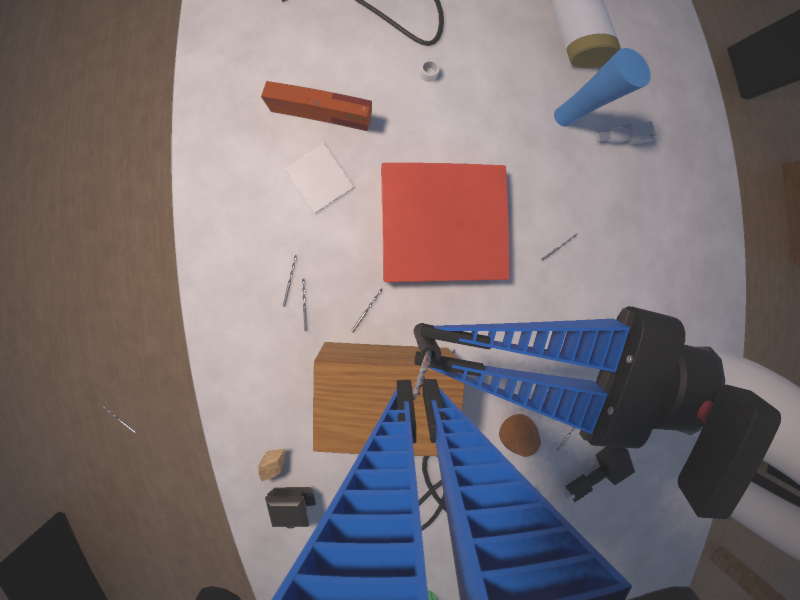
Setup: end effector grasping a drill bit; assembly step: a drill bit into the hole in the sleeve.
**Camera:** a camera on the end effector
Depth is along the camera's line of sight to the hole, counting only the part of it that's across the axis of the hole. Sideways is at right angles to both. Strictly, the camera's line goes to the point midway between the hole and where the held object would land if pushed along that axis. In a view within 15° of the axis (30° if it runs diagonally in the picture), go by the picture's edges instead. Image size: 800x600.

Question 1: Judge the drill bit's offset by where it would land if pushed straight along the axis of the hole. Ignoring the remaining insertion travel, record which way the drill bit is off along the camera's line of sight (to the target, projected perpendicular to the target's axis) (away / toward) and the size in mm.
Toward, 1.7 mm
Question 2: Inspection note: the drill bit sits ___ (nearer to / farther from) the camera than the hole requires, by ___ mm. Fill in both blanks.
Nearer to, 1.7 mm
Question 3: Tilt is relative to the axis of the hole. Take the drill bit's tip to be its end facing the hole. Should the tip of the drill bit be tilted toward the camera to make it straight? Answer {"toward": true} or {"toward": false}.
{"toward": true}
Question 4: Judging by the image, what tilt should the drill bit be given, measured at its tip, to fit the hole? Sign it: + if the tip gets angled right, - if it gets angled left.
-11.7°
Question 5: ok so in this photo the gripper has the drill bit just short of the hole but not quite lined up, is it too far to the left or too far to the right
too far to the left
